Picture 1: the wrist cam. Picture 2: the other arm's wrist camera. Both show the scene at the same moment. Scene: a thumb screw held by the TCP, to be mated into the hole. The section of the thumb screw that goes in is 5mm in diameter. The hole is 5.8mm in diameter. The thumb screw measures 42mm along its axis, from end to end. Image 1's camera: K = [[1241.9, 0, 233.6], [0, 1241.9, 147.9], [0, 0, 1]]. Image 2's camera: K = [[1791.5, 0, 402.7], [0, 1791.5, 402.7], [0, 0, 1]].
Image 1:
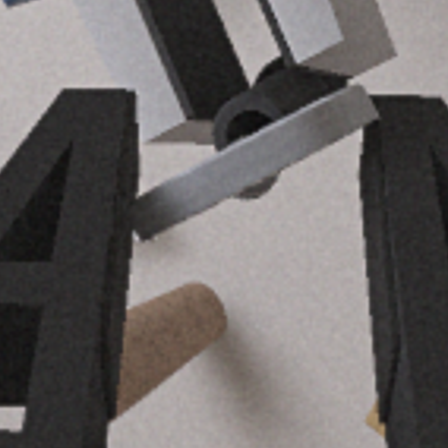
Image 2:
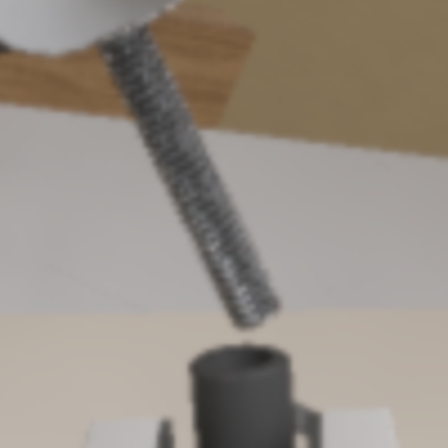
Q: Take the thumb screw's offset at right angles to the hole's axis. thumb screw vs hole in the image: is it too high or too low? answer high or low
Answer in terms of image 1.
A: low
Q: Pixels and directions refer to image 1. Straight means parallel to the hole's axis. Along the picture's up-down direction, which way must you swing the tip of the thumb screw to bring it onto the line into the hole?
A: Upward
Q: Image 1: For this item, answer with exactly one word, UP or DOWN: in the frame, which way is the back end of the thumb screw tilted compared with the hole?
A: UP
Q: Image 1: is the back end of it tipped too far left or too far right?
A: right
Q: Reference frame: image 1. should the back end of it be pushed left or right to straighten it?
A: left
